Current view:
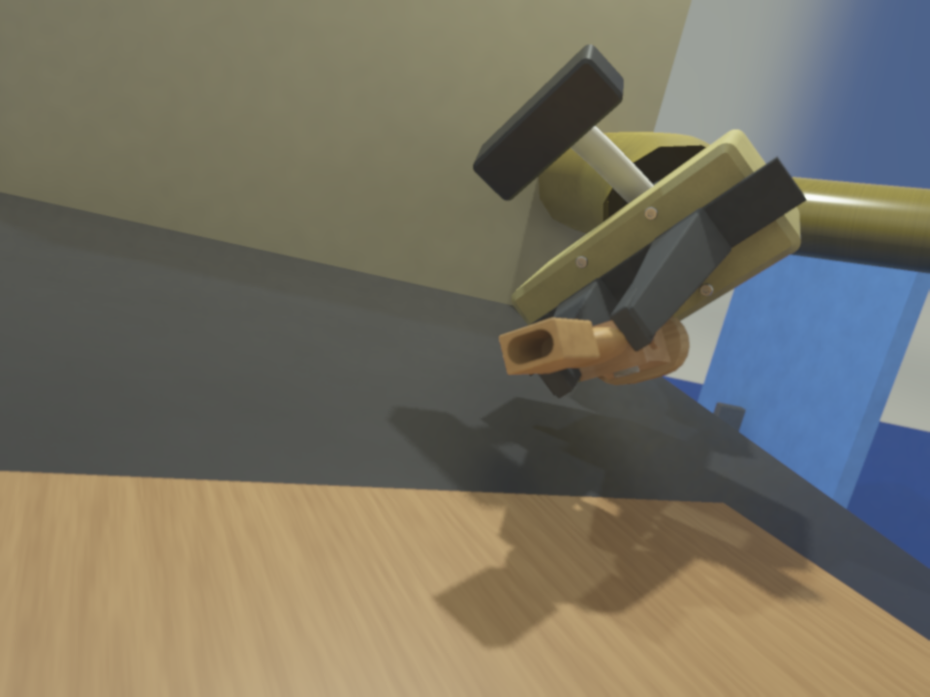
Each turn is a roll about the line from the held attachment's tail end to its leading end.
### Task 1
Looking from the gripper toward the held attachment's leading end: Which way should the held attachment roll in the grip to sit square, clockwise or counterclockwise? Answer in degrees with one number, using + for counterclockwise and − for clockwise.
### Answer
-14
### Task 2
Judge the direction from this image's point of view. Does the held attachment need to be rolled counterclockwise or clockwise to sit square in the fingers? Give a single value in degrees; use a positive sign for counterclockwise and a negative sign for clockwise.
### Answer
14
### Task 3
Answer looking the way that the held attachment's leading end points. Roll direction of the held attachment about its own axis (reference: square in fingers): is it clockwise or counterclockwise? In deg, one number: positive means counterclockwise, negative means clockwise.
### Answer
14
